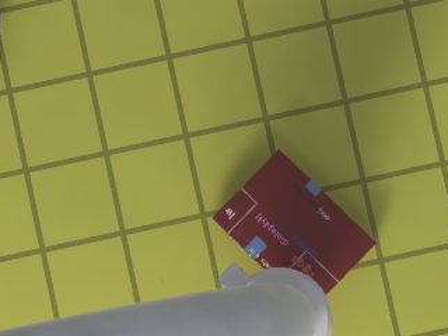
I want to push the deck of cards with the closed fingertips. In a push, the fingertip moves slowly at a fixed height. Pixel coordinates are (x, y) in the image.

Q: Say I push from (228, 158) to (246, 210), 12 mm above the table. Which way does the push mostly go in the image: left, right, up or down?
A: down

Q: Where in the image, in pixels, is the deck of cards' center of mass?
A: (294, 231)

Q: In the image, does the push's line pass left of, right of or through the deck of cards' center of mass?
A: Left of it

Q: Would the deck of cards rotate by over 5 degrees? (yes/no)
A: yes
